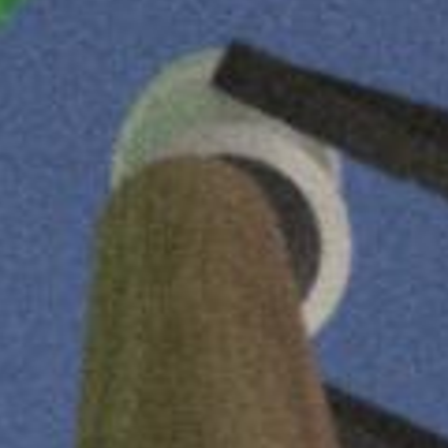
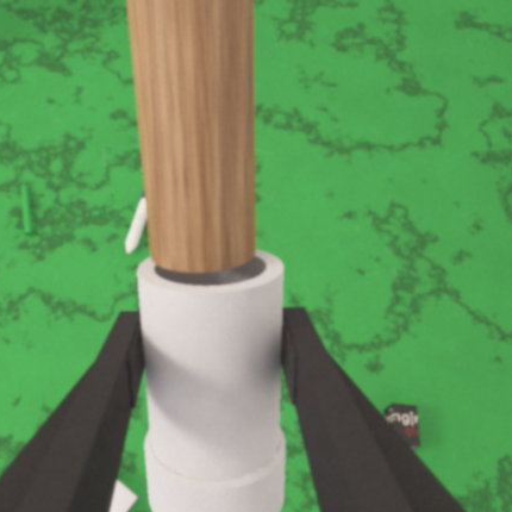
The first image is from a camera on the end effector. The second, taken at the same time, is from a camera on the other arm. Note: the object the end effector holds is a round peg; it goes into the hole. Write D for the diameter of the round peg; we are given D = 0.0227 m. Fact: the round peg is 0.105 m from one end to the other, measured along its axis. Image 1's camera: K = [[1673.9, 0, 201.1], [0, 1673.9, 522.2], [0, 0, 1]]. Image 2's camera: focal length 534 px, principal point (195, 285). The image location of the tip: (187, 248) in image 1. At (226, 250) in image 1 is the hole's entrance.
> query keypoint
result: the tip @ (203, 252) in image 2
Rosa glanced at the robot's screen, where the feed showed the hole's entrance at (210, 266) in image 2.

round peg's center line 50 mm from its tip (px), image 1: (199, 394)
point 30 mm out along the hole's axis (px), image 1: (226, 317)
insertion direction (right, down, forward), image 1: [0.01, -0.39, 0.92]
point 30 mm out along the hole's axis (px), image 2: (206, 115)
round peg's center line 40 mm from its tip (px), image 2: (192, 50)
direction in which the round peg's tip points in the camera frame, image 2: [0.05, 0.91, 0.41]
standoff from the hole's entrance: 2 mm
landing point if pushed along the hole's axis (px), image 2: (203, 259)
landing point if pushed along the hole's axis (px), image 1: (187, 245)

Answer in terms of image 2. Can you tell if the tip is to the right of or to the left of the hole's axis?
left

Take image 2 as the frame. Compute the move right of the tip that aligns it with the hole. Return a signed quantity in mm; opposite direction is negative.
1

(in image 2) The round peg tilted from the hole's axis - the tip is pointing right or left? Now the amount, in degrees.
right, 1°

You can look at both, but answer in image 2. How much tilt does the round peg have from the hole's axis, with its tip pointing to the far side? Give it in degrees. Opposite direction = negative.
3

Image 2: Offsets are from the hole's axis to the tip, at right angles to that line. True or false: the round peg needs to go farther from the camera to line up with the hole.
False

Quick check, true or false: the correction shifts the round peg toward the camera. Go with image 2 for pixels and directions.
True
